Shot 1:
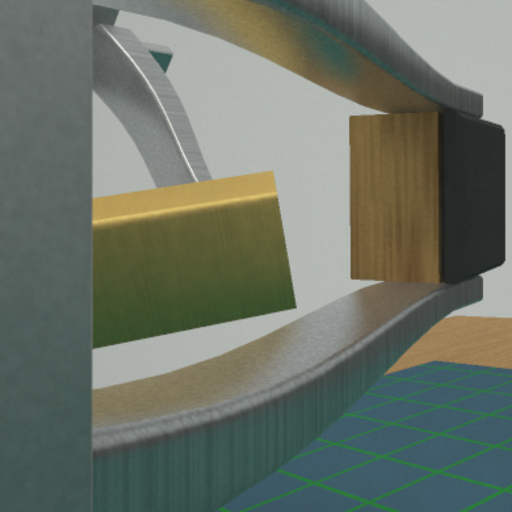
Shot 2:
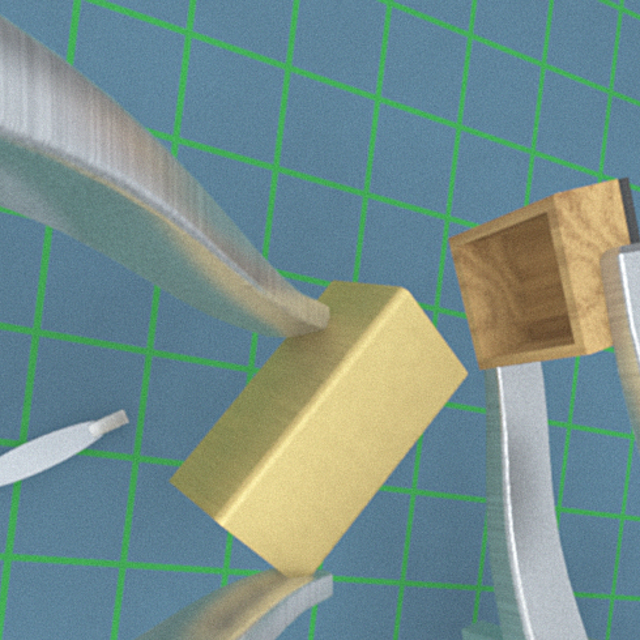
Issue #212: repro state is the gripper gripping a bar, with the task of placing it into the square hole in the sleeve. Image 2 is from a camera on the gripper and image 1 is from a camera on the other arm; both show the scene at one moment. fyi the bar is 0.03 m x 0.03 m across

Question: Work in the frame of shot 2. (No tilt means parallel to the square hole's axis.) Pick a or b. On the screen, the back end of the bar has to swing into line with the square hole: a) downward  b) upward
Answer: b
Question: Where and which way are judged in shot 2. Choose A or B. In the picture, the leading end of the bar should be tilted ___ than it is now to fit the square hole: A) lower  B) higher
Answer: A
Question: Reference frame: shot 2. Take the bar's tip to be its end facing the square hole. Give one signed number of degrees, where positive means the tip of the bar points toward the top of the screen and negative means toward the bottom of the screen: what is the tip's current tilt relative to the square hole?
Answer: 33
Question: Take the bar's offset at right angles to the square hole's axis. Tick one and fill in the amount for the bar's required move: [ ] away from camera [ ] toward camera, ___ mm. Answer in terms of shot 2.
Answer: Toward camera, 10.2 mm
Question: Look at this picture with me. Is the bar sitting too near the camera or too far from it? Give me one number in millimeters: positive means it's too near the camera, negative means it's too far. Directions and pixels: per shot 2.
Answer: -10.2 mm
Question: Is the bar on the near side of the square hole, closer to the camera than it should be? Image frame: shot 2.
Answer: No
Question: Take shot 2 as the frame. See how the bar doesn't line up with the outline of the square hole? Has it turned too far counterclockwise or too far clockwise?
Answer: clockwise
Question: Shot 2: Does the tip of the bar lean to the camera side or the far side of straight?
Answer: It leans to the camera side, by 11°.
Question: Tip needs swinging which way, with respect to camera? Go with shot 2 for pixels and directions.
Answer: Away from the camera.
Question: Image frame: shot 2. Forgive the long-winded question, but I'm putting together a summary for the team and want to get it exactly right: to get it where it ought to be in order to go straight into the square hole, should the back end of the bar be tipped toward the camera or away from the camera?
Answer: Toward
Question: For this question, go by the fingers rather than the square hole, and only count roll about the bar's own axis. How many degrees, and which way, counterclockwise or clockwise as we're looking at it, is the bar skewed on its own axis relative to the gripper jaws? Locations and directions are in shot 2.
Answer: 24 degrees clockwise
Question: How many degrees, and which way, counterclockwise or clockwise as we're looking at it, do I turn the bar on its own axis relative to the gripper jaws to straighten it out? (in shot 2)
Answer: 24 degrees counterclockwise
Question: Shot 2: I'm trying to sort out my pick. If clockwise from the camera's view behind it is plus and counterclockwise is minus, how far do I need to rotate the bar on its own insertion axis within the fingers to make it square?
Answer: -24°
